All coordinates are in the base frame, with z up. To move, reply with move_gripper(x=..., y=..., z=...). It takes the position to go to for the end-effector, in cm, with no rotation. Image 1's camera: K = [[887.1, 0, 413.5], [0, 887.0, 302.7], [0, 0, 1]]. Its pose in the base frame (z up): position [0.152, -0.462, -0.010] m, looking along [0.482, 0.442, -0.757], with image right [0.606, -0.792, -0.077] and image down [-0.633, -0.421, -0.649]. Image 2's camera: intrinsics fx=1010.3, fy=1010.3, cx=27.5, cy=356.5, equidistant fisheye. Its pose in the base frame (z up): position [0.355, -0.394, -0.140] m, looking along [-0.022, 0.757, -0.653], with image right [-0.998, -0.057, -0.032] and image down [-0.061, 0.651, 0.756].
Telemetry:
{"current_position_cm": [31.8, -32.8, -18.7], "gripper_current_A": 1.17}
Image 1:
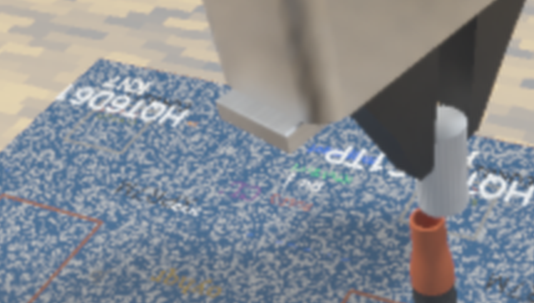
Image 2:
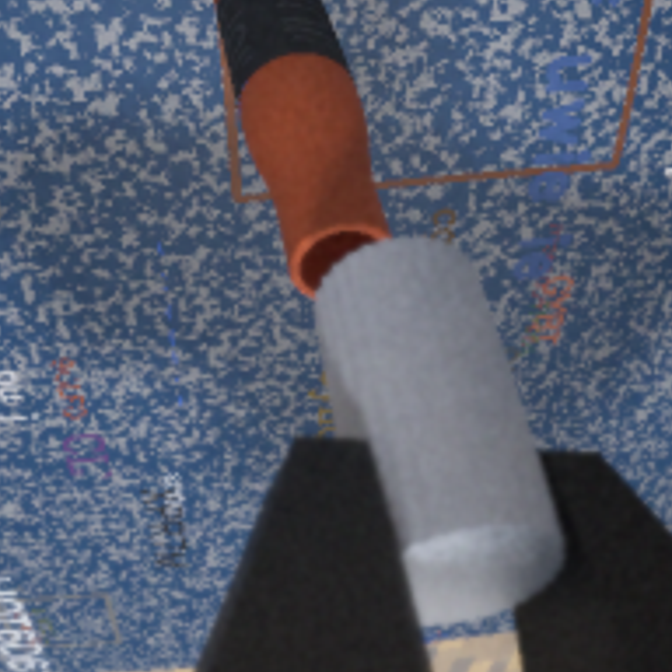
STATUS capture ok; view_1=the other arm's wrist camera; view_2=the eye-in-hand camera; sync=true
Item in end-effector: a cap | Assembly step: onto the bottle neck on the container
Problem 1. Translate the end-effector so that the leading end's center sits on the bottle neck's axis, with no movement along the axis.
move_gripper(x=31.9, y=-32.0, z=-18.7)
